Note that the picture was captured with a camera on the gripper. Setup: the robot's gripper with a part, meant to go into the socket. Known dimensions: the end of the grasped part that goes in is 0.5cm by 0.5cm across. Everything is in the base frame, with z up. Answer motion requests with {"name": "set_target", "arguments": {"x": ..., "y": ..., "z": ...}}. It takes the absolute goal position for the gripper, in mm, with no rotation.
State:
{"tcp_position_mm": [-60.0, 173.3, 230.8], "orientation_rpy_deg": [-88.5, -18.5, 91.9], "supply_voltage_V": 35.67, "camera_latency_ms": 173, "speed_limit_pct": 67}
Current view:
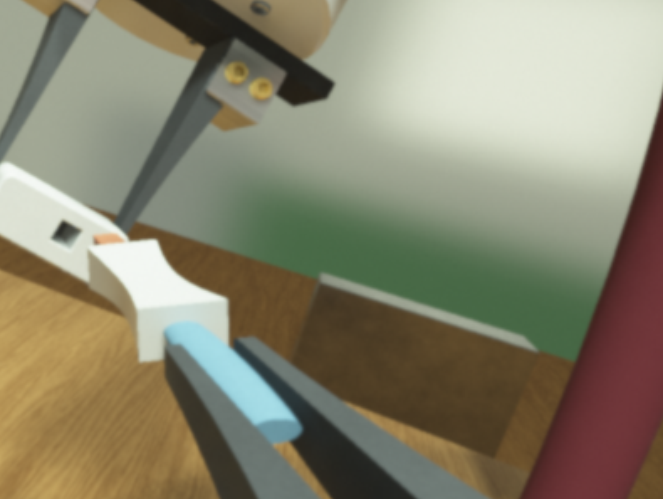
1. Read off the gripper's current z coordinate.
230.8 mm
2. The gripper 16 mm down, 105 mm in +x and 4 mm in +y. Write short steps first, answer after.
Now at [-60.0, 173.3, 230.8]
Move by [105.0, 4.0, -16.0]
x: -60.0 + 105.0 = 45.0
y: 173.3 + 4.0 = 177.3
z: 230.8 - 16.0 = 214.8
=> {"name": "set_target", "arguments": {"x": 45.0, "y": 177.3, "z": 214.8}}
